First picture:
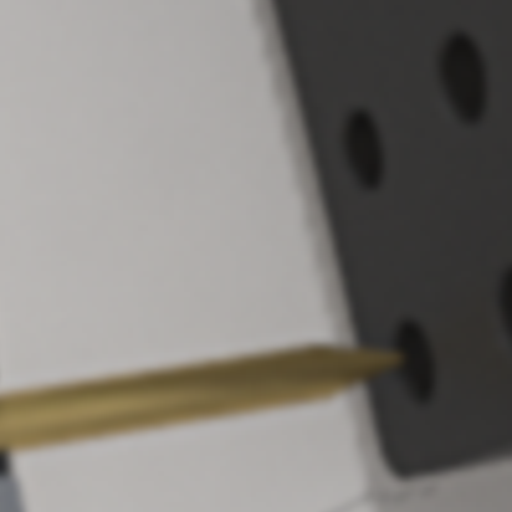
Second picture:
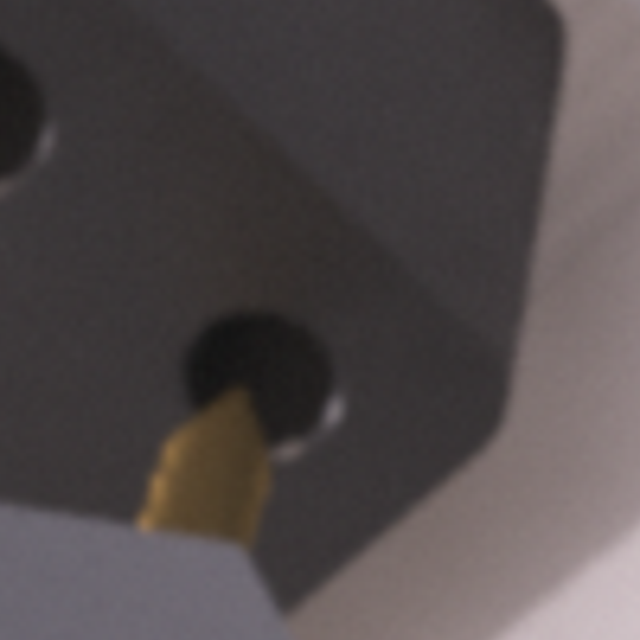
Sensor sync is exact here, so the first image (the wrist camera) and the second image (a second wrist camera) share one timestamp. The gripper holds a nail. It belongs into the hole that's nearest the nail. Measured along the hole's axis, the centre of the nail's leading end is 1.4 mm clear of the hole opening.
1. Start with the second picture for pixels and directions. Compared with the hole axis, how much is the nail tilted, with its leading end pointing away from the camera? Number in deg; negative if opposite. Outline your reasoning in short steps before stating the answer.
If it were straight, the nail would be seen about 28° from end-on
It's seen about 28° from end-on
Its rear end leans 28 - 28 = 0°
Answer: 0
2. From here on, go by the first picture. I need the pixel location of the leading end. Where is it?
[399, 359]
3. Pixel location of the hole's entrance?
[411, 362]
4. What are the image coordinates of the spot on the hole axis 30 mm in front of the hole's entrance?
[80, 418]
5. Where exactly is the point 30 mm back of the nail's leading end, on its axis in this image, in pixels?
[65, 413]
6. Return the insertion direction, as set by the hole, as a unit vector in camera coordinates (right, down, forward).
[0.97, -0.16, 0.19]
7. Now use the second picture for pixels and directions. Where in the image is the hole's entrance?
[259, 385]
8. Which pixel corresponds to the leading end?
[240, 395]
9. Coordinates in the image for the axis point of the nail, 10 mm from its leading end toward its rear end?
[208, 494]
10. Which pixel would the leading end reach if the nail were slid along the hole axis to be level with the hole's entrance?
[244, 382]
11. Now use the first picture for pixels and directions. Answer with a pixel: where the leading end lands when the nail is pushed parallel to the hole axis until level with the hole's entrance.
[413, 356]
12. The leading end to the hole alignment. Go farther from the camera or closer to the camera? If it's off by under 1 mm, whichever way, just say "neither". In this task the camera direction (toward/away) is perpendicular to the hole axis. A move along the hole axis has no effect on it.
neither
